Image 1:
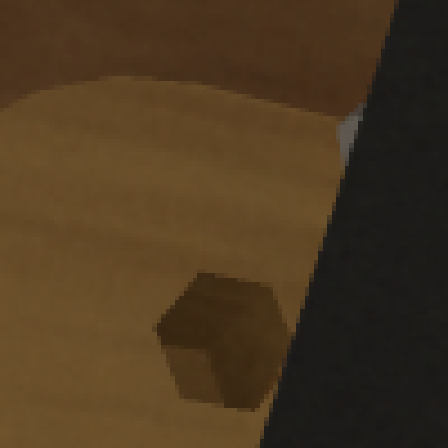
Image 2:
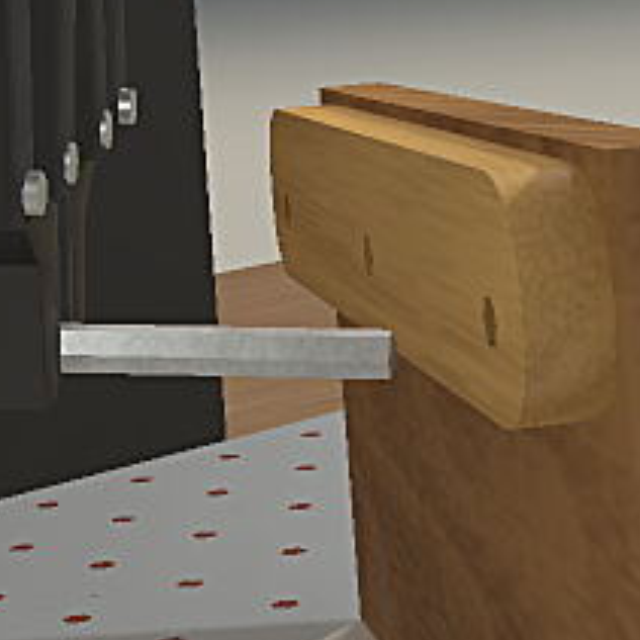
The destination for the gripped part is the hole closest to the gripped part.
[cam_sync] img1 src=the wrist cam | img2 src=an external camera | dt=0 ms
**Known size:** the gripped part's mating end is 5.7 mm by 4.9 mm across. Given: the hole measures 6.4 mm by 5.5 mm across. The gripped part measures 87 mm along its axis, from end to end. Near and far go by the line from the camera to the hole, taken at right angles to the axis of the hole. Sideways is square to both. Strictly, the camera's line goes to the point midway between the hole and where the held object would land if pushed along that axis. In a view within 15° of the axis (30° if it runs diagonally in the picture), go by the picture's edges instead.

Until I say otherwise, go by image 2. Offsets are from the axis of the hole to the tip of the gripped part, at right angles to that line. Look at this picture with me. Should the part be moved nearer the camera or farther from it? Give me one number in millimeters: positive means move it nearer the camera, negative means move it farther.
+2 mm
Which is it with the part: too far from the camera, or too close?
Too far from the camera, 2 mm.
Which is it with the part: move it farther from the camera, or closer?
Move it closer to the camera, 2 mm.
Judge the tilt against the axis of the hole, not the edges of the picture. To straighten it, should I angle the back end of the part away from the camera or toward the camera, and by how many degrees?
Toward the camera, 16.3 degrees
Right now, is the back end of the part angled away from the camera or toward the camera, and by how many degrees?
Away from the camera, 16.3 degrees
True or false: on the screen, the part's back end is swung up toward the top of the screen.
True
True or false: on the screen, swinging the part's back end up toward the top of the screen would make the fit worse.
True
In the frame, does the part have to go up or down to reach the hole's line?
It has to go up in the frame.
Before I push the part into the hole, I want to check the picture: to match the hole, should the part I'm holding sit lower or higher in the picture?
higher
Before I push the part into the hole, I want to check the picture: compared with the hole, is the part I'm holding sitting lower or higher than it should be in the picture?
lower
